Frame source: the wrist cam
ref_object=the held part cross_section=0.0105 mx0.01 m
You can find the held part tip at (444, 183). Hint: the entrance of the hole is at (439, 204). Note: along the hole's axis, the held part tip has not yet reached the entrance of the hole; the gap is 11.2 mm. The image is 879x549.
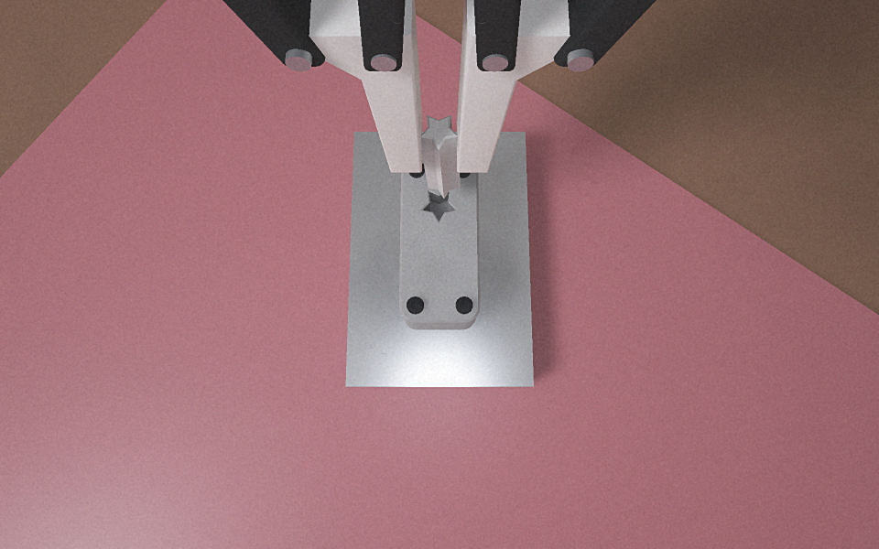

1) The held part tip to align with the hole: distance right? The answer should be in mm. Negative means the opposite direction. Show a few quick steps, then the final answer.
Tip at (444, 183), hole at (439, 204)
Gap along the axis ≈ 11.2 mm
Pushed straight in, it lands at (443, 195)
Its miss has a component of 4.7 px right
Scale that way ≈ 2.88 px/mm
Offset = 4.7 / 2.88 = 1.6 mm
Answer: -1.6
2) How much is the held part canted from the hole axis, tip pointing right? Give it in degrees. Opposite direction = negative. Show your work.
Tip at (444, 183)
30 mm back along its center line: (440, 145)
If it were straight, that would be at (445, 144)
The difference has a component of 4.7 px left
At about 3.61 px/mm, that's 4.7 / 3.61 = 1.3 mm
Its top leans asin(1.3 / 30) = 2° that way, so its tip points right
Answer: 2
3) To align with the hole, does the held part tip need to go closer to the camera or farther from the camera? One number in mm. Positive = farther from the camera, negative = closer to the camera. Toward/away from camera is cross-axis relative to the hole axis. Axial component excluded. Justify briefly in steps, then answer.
Tip at (444, 183), hole at (439, 204)
Gap along the axis ≈ 11.2 mm
Pushed straight in, it lands at (443, 195)
Its miss has a component of 9.2 px farther from the camera
Scale that way ≈ 2.74 px/mm
Offset = 9.2 / 2.74 = 3.4 mm
Answer: -3.4
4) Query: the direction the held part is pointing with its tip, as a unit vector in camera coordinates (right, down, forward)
[0.04, 0.20, 0.98]
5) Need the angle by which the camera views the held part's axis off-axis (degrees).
21 deg
